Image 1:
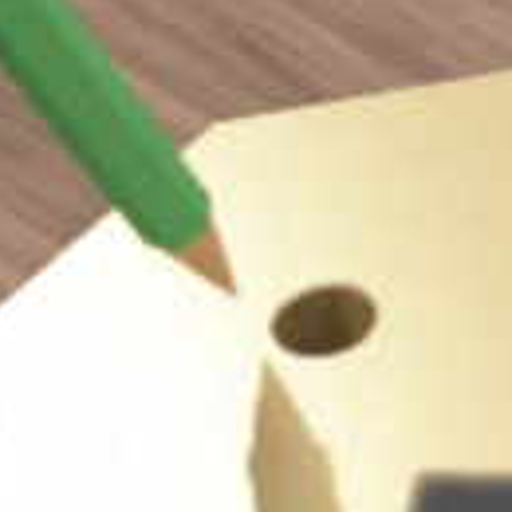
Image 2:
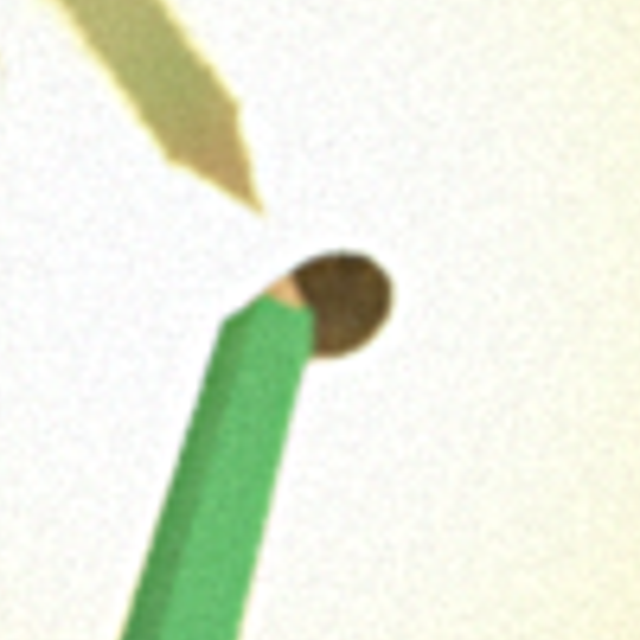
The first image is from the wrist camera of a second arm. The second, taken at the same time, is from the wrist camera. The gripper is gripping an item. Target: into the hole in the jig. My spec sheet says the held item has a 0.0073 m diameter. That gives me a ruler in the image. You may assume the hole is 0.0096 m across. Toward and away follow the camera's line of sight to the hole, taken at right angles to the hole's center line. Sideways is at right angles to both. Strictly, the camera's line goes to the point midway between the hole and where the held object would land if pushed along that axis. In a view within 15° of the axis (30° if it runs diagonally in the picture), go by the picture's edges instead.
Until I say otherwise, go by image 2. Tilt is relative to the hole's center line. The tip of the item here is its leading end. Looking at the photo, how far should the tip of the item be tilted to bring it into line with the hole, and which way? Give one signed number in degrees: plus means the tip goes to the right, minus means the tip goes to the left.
-13°
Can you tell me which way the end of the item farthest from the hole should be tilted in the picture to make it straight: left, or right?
Right
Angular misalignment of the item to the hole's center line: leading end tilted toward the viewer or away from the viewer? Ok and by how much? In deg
10 deg away
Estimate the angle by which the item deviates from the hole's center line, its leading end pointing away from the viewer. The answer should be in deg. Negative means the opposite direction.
10
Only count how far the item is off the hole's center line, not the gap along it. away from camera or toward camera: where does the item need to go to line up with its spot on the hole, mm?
away from camera, 6.5 mm
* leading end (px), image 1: [237, 298]
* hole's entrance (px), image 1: [323, 319]
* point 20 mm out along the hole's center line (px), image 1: [278, 149]
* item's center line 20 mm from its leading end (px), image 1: [132, 162]
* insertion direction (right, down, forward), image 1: [0.10, 0.65, 0.75]
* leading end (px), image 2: [282, 273]
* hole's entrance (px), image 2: [330, 307]
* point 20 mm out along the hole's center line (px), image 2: [380, 444]
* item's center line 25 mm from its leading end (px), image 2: [240, 422]
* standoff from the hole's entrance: 4.1 mm
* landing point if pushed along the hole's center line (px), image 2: [273, 247]
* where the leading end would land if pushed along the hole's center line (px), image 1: [247, 331]
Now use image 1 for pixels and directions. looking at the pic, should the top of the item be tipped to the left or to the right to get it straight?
right
